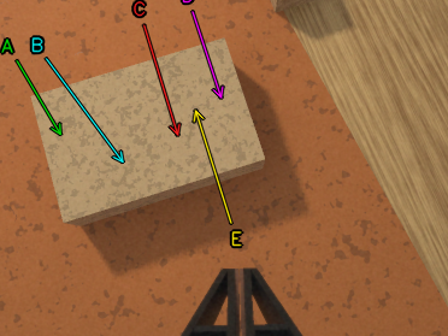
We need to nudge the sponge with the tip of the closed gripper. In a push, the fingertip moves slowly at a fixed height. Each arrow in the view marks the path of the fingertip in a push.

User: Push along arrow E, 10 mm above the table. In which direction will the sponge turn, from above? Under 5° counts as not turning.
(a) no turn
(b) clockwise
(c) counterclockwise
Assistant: c
